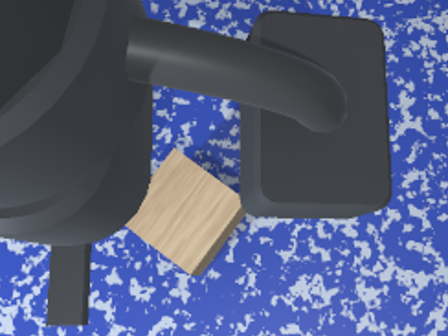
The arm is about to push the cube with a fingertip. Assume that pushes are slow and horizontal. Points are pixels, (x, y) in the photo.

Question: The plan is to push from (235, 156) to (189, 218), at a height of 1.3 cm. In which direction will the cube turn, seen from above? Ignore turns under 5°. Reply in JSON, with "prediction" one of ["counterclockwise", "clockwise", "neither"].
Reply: {"prediction": "neither"}
